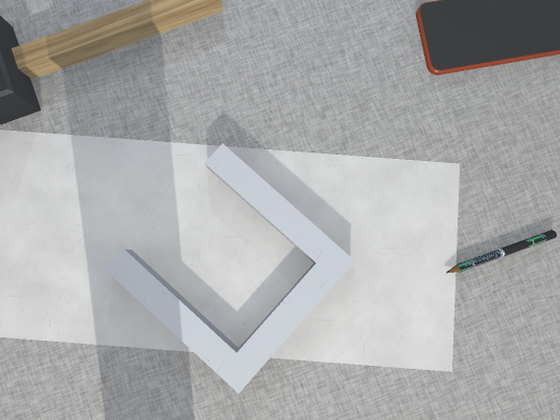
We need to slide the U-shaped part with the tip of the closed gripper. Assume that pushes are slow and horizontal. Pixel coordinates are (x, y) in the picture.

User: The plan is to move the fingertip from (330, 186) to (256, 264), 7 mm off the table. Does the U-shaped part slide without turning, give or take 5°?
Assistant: Yes.
